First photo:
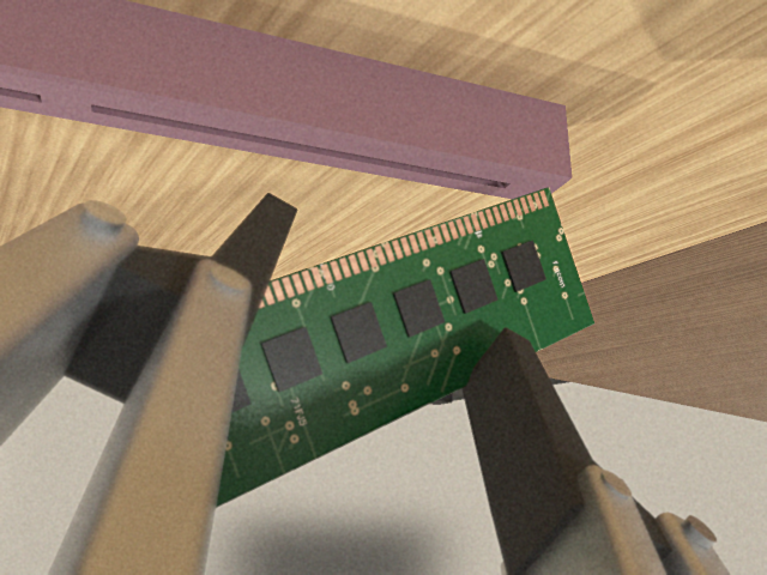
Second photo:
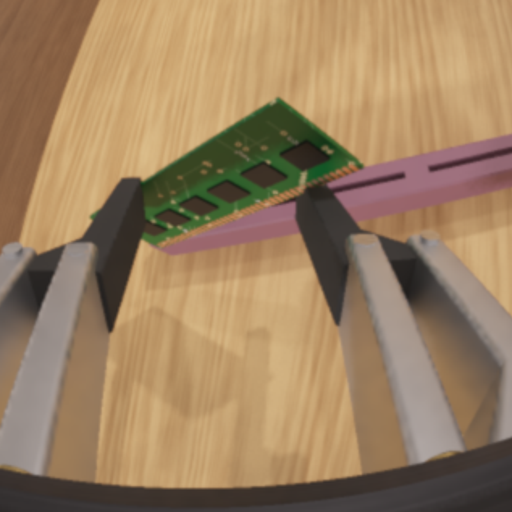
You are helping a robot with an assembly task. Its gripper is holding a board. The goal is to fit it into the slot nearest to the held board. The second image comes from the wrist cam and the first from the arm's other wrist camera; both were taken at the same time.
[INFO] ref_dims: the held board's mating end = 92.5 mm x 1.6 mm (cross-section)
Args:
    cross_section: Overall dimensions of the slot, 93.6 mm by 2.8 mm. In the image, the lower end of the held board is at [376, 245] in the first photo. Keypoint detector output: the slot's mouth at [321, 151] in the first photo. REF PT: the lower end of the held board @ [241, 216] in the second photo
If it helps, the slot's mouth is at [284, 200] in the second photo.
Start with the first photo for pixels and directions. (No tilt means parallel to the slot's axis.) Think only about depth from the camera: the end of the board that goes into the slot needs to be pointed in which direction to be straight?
Away from the camera
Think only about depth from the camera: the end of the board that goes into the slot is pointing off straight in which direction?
Toward the camera
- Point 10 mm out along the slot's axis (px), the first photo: [319, 192]
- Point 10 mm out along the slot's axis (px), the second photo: [277, 192]
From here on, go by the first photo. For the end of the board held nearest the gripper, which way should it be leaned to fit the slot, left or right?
left
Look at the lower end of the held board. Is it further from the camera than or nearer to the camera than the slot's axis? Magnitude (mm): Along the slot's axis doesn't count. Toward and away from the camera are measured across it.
Nearer, 8.9 mm
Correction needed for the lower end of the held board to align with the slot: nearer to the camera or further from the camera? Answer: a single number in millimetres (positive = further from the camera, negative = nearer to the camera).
8.9
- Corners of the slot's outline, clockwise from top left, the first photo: [98, 105], [505, 182], [500, 187], [98, 113]
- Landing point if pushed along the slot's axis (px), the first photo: [377, 131]
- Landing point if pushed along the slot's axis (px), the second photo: [264, 234]
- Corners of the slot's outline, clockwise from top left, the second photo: [177, 219], [401, 171], [402, 178], [177, 225]
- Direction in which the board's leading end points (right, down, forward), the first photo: [-0.33, -0.94, -0.04]
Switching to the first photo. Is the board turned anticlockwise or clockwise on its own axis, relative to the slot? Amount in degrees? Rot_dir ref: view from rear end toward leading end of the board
Clockwise, 4 degrees
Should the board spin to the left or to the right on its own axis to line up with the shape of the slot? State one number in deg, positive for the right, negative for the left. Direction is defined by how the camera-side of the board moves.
-4
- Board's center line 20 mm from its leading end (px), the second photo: [192, 191]
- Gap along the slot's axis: 25.6 mm
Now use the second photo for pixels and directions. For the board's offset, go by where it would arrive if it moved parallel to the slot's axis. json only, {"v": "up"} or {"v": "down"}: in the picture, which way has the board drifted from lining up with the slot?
{"v": "down"}
